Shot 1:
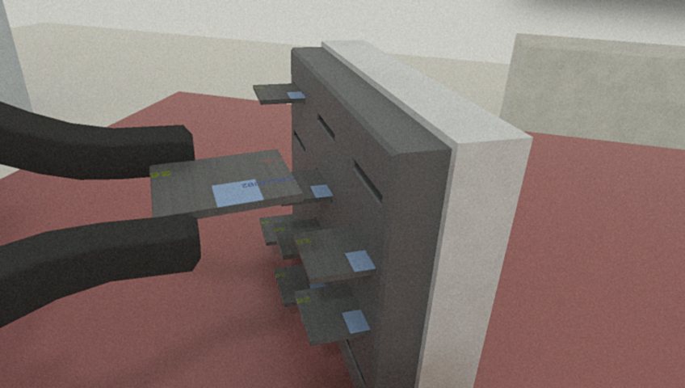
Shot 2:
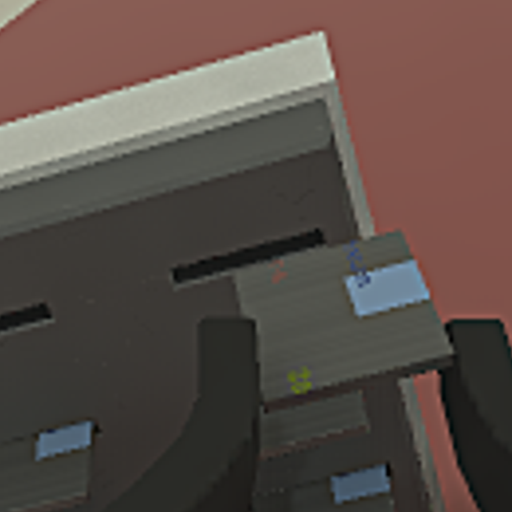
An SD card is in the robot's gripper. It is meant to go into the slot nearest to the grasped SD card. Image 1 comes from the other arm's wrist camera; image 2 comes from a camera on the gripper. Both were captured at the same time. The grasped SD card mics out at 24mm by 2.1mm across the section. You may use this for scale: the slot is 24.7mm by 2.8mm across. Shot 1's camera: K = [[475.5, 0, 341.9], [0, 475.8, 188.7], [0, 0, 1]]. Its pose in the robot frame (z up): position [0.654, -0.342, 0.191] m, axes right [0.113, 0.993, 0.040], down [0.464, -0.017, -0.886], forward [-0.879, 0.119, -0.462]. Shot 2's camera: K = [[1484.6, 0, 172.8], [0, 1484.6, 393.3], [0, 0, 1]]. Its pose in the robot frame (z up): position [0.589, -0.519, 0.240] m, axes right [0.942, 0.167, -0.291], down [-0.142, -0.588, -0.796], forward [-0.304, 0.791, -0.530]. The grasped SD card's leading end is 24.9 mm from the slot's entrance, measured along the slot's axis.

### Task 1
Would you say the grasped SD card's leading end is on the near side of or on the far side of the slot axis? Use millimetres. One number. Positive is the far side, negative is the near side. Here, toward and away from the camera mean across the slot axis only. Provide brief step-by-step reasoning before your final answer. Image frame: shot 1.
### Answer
Shot 1: leading end at [289, 172], slot at [366, 180]
Shot 2: leading end at [317, 257], slot at [247, 258]
Let g be the gap along the axis, d the offset away from shot 1's camera, and s the offset downward in shot 1
s ≈ -4.1 mm
In shot 1 it looks 18.5 mm out along the axis: 0.95 g + 0.32 d + 0.01 s = 18.5
In shot 2 it looks 9.8 mm across the axis (right is positive): -0.79 d + 0.61 s = 9.8
Solving: g = 24.8 mm, d = -15.6 mm
Answer: -15.6
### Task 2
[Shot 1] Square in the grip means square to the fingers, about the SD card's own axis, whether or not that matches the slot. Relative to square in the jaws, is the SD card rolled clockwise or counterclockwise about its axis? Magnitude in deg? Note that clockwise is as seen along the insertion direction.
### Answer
14 degrees counterclockwise
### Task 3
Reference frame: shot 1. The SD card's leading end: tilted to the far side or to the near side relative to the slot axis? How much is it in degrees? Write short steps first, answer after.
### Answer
If it were straight, the SD card would be seen about 80° from end-on
It's seen about 78° from end-on
Its rear end leans 80 - 78 = 2° to the near side, so its leading end points to the far side
Answer: 2 degrees to the far side
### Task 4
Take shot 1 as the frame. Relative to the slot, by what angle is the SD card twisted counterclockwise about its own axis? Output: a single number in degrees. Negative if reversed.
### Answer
-3
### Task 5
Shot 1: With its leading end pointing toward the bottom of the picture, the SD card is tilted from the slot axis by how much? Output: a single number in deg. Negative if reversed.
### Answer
-3
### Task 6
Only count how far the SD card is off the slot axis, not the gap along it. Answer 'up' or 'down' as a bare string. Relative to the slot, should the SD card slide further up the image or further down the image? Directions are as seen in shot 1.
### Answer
down
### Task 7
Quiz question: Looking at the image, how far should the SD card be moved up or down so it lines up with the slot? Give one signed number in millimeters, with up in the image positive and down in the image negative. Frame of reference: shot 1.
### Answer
-4.1 mm
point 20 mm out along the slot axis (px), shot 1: [298, 187]
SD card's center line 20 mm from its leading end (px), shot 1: [206, 185]
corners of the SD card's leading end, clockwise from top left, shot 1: [277, 148], [303, 193], [303, 201], [278, 155]
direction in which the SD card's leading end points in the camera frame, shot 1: [0.94, -0.16, 0.32]
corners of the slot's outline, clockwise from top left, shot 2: [170, 271], [321, 231], [325, 246], [175, 286]
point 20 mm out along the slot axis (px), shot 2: [254, 323]
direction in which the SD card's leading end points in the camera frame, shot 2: [-0.08, -0.56, 0.83]
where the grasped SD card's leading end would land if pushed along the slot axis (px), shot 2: [303, 180]
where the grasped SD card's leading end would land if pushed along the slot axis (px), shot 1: [383, 164]
